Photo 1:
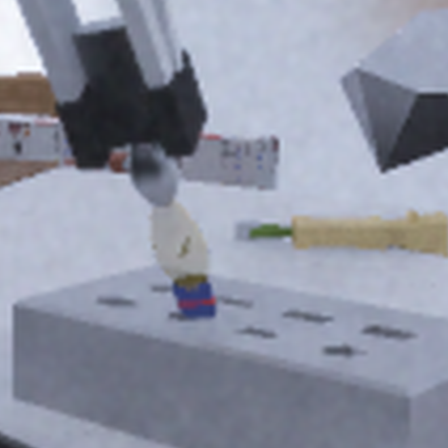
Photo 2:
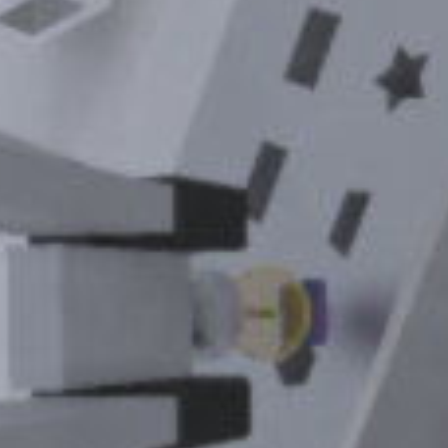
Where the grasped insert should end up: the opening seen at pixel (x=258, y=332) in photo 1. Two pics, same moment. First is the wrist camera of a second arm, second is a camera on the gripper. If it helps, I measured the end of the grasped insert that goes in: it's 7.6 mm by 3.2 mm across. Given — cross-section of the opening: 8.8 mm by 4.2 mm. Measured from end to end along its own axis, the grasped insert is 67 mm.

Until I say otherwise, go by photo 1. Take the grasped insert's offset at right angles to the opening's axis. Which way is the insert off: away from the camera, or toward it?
away
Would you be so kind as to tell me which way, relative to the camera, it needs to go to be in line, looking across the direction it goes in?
Toward the camera
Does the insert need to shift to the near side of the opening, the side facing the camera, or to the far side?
near
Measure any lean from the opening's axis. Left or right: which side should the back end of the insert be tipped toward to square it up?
Right
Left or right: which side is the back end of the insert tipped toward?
Left
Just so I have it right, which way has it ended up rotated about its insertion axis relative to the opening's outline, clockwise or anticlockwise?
Anticlockwise
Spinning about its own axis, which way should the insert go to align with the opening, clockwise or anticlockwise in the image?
It should go clockwise.
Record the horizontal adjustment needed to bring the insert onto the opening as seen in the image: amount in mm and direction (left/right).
11 mm right
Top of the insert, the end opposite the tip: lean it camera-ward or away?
Away
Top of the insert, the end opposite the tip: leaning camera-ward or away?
Camera-ward
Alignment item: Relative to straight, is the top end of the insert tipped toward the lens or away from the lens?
The top end is tipped 22° toward the lens.
